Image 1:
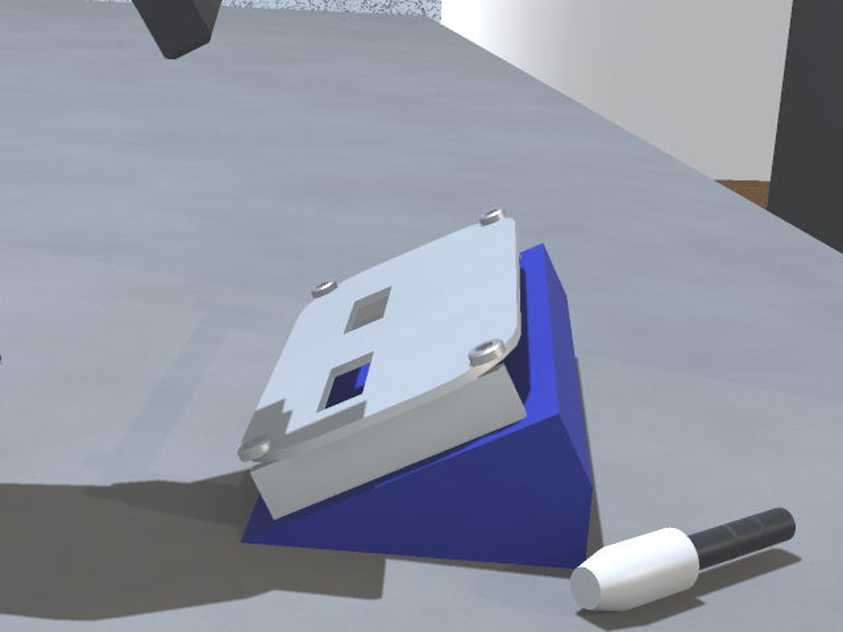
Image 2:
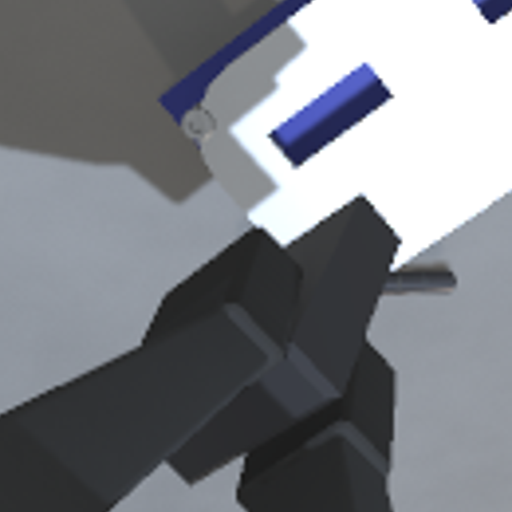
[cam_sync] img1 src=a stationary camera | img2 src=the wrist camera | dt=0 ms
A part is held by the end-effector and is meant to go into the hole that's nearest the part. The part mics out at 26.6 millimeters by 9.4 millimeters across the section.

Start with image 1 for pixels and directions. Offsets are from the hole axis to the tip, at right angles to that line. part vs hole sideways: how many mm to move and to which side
3.4 mm, left
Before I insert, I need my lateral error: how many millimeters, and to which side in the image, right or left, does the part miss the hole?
3.4 mm, right
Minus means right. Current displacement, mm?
-3.4 mm
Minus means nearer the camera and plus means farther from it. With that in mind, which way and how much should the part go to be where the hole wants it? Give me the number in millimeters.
-2.2 mm
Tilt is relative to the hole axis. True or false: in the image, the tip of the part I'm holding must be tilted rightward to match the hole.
False
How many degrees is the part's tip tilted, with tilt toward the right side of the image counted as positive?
4°
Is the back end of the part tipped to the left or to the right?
left
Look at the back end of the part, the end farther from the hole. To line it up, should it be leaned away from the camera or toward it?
Away
